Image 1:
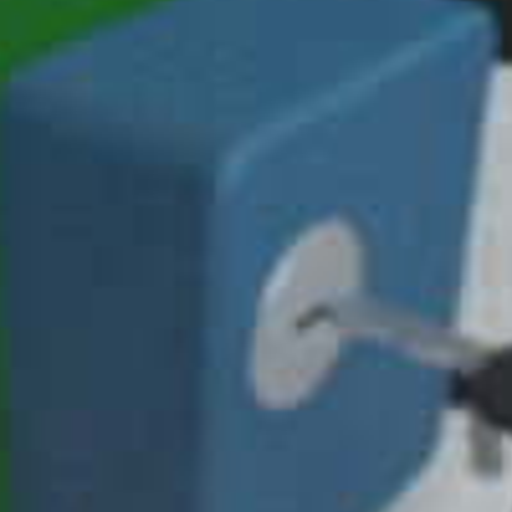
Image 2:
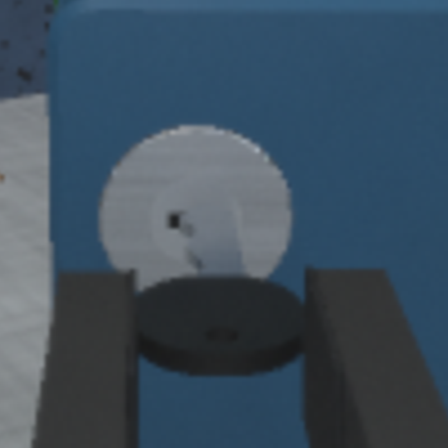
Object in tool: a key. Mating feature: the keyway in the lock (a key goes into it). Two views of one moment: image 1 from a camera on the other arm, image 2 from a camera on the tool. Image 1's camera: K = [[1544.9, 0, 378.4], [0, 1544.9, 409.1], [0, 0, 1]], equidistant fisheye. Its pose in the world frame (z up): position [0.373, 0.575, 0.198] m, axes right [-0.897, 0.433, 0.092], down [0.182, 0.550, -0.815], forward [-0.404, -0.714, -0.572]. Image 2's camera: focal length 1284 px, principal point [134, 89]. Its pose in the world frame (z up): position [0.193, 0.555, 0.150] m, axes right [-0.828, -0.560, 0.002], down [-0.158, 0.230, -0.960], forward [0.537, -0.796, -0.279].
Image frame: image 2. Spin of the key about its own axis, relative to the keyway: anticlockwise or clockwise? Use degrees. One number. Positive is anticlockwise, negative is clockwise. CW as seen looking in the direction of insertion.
1

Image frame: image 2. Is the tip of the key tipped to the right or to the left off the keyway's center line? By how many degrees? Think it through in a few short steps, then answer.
Tip at [204, 211]
30 mm back along its center line: [215, 298]
If it were straight, that would be at [215, 298]
The difference has a component of 0.0 px to the left
At about 7.86 px/mm, that's 0.0 / 7.86 = 0.0 mm
Its tail end leans asin(0.0 / 30) = 0° that way
So: 0°

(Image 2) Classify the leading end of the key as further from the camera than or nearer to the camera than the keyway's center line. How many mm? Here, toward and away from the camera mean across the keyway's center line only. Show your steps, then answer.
Image 2: tip at [204, 211], keyway at [195, 220]
Image 1: tip at [328, 305], keyway at [310, 318]
Let g be the gap along the axis, d the offset away from image 2's camera, and s the offset to the right in image 2
s ≈ 1.5 mm
In image 2 it looks -1.2 mm out along the axis: 0.38 g + 0.93 d - 0.01 s = -1.2
In image 1 it looks 1.8 mm out along the axis: 0.9 g + 0.29 d + 0.32 s = 1.8
Solving: g = 2.2 mm, d = -2.2 mm
So: 2.2 mm nearer

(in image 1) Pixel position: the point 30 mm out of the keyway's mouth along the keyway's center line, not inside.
[488, 389]

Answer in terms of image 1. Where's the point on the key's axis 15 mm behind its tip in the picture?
[416, 340]

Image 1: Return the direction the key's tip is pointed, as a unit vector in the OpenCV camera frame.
[-0.86, -0.36, 0.37]

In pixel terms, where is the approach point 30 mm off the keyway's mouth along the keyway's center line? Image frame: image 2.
[204, 307]

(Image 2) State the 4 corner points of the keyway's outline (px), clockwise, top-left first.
[168, 213], [223, 213], [223, 228], [168, 227]

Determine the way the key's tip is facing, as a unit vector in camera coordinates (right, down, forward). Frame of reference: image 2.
[0.01, -0.28, 0.96]

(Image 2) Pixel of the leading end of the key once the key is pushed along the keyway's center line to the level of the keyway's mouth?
[204, 205]

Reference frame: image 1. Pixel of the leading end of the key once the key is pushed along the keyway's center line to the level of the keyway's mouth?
[315, 300]

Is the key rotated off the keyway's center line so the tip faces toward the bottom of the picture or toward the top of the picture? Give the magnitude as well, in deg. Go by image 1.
0°
